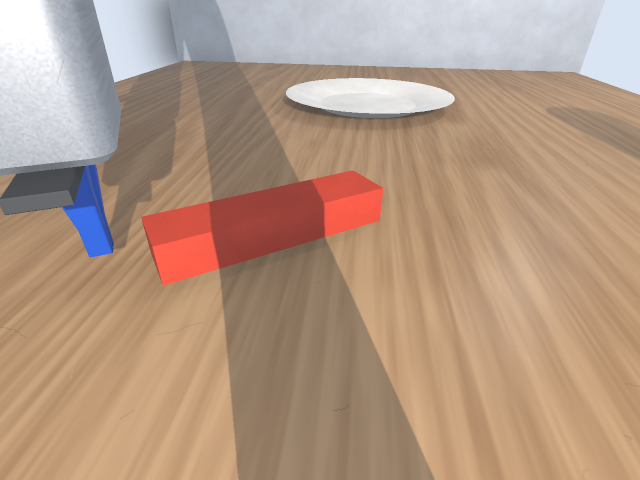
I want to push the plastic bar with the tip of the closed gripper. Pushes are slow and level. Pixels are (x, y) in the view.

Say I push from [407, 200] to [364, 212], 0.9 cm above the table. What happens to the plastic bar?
It slides along with almost no turn.
